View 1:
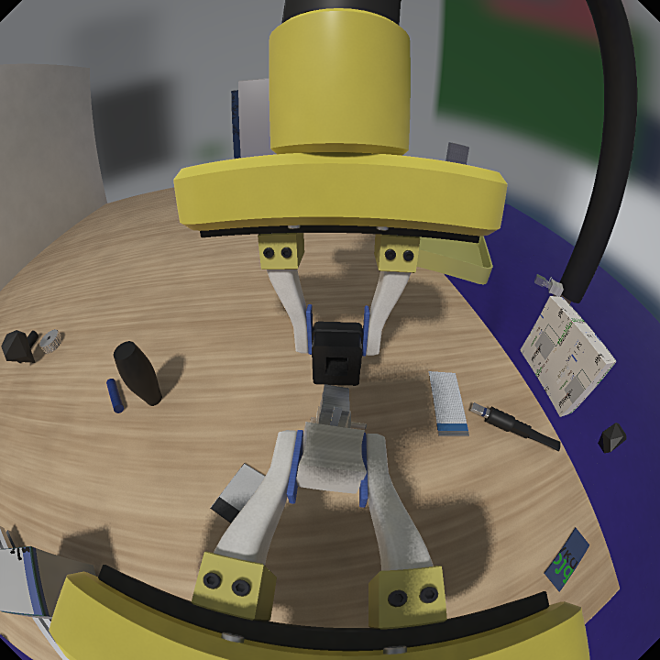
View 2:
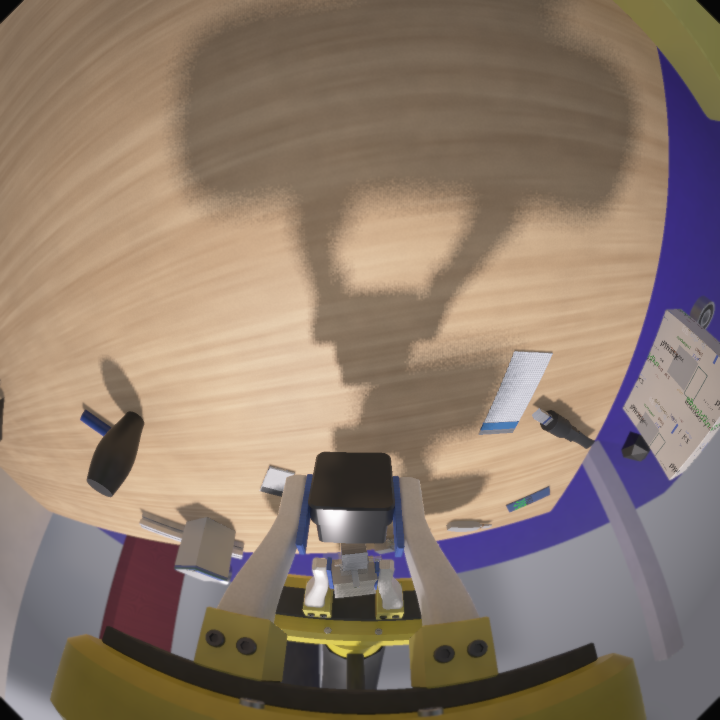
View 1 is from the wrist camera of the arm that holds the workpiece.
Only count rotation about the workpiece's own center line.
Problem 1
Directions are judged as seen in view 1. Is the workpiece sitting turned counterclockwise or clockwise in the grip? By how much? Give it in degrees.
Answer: 9.3° clockwise
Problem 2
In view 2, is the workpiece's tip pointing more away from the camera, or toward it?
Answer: toward
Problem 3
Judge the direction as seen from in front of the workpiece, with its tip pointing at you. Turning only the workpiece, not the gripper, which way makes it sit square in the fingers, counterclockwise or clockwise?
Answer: clockwise
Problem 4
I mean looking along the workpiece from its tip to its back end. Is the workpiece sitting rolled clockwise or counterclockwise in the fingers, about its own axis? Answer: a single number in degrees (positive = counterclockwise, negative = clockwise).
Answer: +9.3
